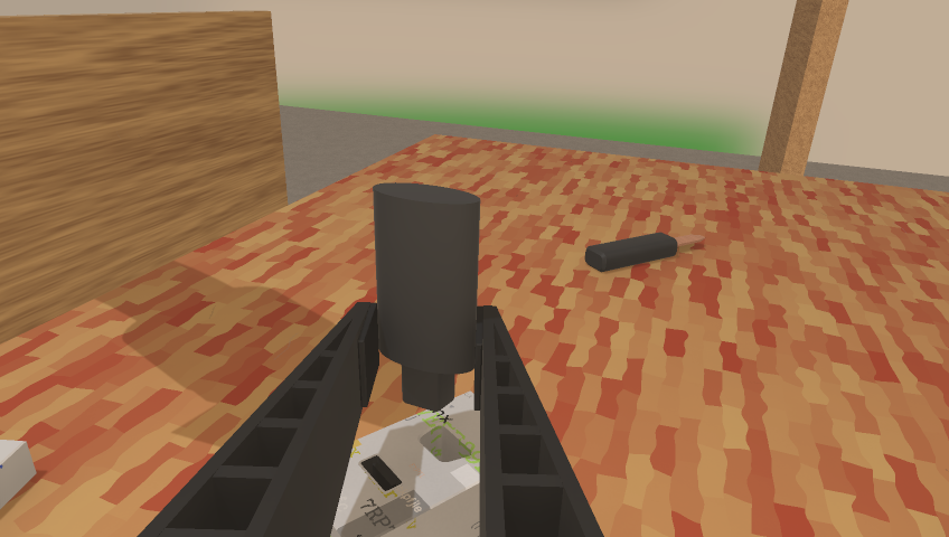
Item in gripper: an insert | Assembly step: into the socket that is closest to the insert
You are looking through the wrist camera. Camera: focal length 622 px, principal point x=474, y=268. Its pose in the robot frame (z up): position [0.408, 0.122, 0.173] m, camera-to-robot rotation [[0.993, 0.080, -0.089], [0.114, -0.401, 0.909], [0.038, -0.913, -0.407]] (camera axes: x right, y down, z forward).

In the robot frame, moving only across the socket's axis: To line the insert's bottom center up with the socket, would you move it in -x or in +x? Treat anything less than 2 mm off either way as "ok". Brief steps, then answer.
Move right ≈ 4.9 mm, along [0.99, 0.16, 0.00]
Move away from the camera ≈ 1.5 mm, along [-0.16, 0.99, 0.00]
x: 4.9 × 0.99 + 1.5 × -0.16 = 4.6 mm
Answer: +x
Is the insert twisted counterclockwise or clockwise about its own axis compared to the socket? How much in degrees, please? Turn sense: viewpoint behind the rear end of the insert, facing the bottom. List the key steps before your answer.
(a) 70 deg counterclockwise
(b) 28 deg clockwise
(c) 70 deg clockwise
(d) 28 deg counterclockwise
Across its bottom, its midline runs from x=404, y=393 to x=447, y=406
Matched to the socket, that would run from x=412, y=388 to x=440, y=411
So it's rolled about 28° counterclockwise
Answer: d
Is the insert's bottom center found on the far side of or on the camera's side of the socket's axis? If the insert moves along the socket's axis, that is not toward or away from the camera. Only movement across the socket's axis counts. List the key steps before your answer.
Bottom at x=426, y=399, socket at x=443, y=442
Gap along the axis ≈ 15.3 mm
Pushed straight in, it lands at x=425, y=446
Its miss has a component of 3.7 px towards the camera
Scale that way ≈ 2.45 px/mm
Offset = 3.7 / 2.45 = 1.5 mm
Answer: Camera's side
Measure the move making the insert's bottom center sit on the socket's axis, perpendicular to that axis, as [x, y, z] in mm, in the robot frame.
[4.6, 2.3, 0.0]
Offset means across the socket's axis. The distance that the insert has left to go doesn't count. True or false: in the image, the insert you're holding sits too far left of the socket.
True
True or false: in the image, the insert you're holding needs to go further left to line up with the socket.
False
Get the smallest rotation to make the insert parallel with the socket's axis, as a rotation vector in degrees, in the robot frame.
[1, 1, 0]
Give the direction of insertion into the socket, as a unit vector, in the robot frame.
[0.00, 0.00, -1.00]
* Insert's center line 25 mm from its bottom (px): x=425, y=314
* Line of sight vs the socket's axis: 50 deg
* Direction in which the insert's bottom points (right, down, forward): [-0.03, 0.92, 0.39]
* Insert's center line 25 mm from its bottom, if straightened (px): x=426, y=315
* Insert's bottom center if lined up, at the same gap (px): x=444, y=396
